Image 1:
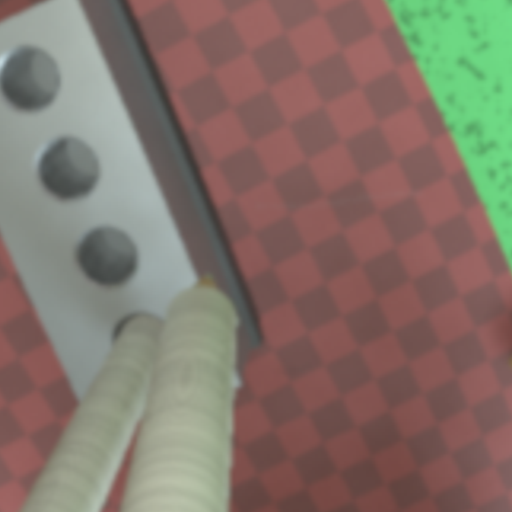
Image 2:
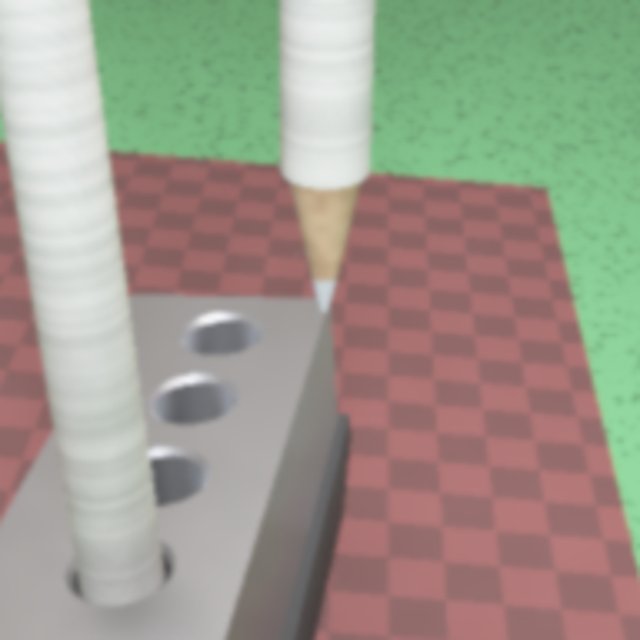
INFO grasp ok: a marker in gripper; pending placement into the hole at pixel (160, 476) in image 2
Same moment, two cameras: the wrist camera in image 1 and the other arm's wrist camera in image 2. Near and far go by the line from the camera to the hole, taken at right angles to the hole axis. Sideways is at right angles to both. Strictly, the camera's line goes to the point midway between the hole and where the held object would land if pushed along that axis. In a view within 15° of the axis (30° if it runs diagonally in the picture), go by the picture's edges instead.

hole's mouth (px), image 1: (105, 258)
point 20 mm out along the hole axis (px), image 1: (85, 285)
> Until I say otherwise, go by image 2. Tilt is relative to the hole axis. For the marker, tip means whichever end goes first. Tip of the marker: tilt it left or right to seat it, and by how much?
Right by 3°
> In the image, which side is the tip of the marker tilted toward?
Left
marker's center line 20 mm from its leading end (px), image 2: (325, 190)
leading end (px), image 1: (206, 276)
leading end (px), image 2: (324, 309)
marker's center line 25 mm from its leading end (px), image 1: (200, 322)
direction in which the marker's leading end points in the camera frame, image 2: [-0.01, 0.88, 0.47]
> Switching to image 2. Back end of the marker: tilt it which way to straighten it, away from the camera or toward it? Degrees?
Away from the camera, 4°
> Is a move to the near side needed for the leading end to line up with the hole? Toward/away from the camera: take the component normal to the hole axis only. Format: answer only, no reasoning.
no
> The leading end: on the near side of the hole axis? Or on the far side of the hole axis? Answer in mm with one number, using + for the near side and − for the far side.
11.2
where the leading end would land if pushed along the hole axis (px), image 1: (225, 230)
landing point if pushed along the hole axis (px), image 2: (336, 497)
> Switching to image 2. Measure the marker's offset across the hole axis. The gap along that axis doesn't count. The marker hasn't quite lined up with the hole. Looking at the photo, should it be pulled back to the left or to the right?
It should be pulled back to the left.
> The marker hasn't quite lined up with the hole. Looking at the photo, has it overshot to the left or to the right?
It has overshot to the right.
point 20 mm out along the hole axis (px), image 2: (147, 373)
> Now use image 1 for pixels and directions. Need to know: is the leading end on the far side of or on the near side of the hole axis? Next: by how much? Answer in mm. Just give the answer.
21.7 mm to the near side
